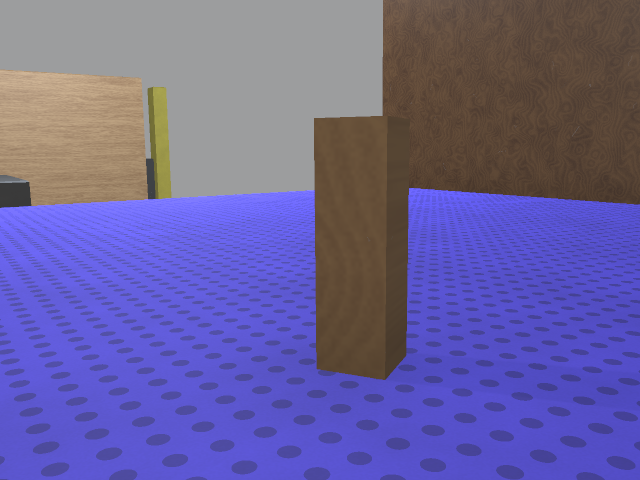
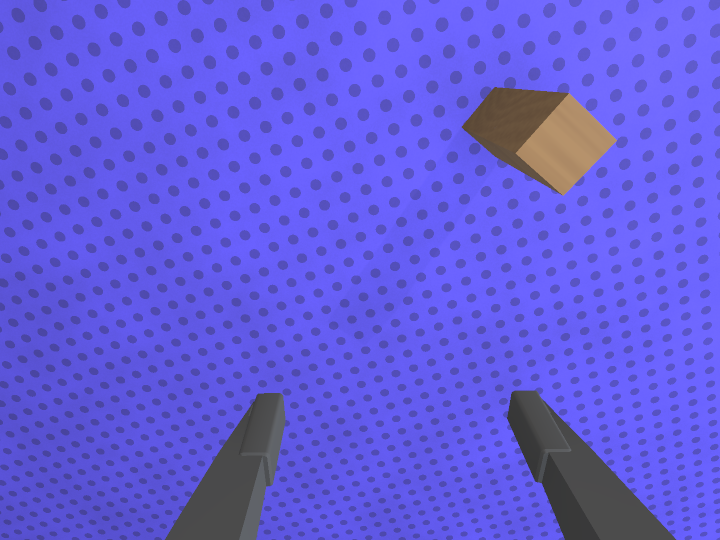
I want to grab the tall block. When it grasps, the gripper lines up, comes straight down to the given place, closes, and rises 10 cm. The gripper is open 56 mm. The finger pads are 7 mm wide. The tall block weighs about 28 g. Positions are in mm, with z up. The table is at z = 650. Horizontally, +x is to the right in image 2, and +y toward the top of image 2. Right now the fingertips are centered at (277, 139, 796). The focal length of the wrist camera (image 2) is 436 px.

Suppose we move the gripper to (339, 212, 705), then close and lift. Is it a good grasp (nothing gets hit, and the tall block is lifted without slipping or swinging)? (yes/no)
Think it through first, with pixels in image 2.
Open fingertips: (472, 82) and (621, 82)
Their height above the table: 55 mm
Way in: clear.
The fingers overlap it by 26 mm from their tips.
They meet a corner or a slope.
That's too steep for friction to hold.
Answer: no

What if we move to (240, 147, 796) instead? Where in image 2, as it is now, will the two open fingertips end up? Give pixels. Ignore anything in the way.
(127, 381) and (359, 379)
